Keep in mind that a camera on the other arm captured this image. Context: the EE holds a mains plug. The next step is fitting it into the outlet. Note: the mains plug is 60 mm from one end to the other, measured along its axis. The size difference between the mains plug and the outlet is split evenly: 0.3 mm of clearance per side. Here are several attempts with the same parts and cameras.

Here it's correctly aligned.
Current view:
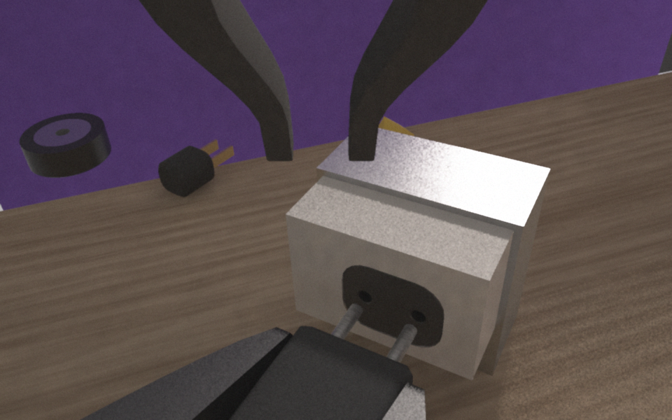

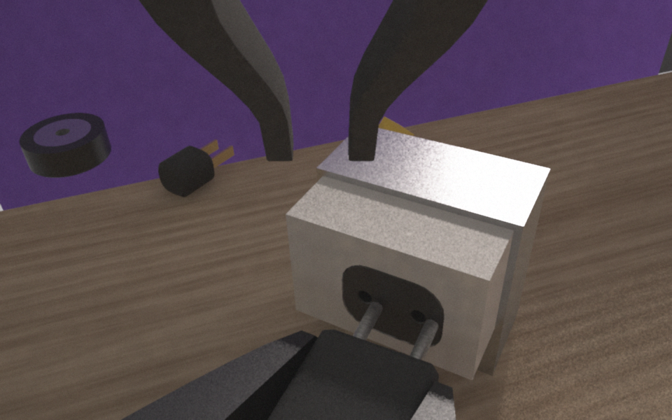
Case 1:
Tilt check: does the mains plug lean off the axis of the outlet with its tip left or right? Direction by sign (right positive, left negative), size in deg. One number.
-3
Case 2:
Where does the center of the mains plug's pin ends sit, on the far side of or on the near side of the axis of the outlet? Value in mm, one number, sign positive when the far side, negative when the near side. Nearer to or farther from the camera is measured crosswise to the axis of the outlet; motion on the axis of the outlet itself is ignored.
-1.5
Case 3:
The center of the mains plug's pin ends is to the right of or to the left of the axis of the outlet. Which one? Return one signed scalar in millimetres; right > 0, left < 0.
4.9
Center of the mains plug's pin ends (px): (404, 314)
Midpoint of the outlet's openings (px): (390, 307)
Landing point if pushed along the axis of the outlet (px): (405, 312)
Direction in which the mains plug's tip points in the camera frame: [0.45, -0.61, 0.65]

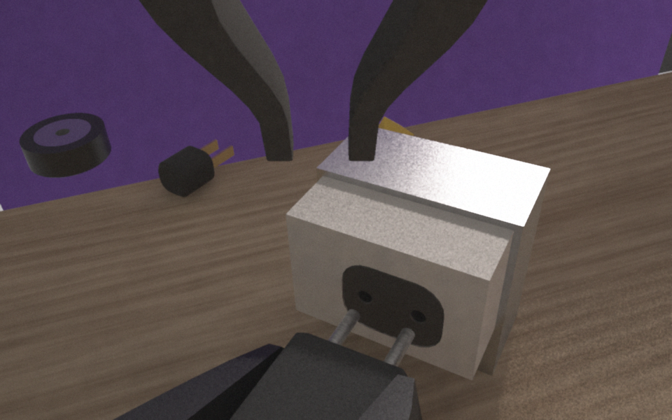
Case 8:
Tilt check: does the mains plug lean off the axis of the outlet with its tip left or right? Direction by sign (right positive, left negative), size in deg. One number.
0
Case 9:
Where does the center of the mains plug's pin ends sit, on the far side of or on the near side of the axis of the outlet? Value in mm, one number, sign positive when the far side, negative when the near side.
0.3
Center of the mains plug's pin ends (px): (381, 322)
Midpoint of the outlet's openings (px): (390, 307)
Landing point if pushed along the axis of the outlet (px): (390, 307)
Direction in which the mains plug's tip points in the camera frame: [0.48, -0.54, 0.68]

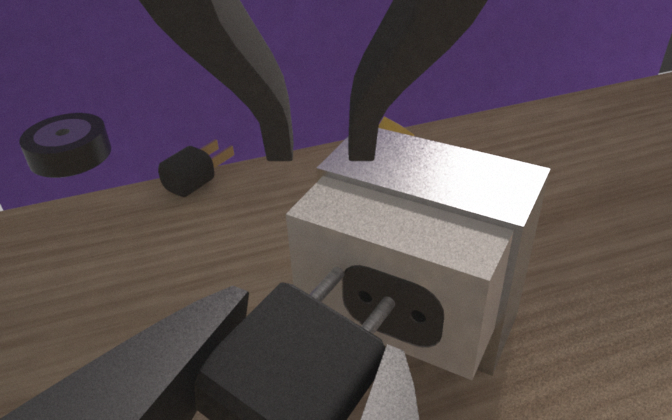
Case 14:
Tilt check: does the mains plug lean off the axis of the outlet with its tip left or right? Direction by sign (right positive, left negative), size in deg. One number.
4
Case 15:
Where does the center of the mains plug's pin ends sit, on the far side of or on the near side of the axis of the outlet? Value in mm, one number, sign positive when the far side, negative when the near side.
-5.3
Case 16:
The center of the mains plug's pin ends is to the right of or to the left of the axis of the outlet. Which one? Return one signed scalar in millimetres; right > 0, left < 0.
-10.8
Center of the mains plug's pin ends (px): (364, 285)
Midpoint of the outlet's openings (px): (390, 307)
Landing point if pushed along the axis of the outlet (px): (368, 279)
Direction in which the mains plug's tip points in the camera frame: [0.55, -0.53, 0.65]
